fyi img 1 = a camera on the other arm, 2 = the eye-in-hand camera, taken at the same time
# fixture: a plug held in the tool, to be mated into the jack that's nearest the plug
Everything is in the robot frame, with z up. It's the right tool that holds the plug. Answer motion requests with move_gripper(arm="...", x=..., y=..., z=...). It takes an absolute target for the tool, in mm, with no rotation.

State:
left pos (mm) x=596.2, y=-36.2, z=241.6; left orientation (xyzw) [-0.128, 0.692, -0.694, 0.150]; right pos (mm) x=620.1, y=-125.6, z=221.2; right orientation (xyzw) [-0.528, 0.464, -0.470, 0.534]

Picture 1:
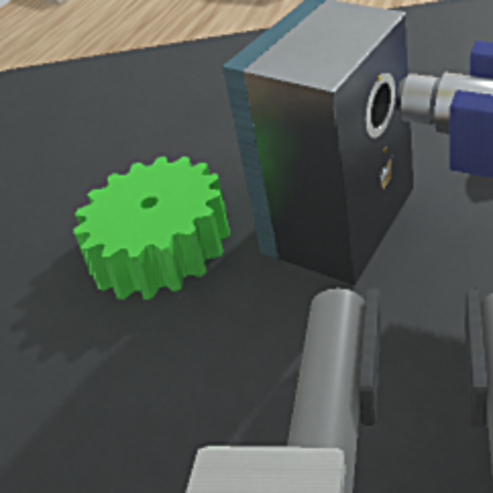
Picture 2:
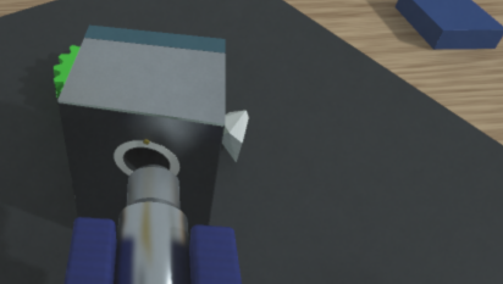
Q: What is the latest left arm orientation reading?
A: [-0.128, 0.692, -0.694, 0.150]
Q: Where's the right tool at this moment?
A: x=620.1, y=-125.6, z=221.2
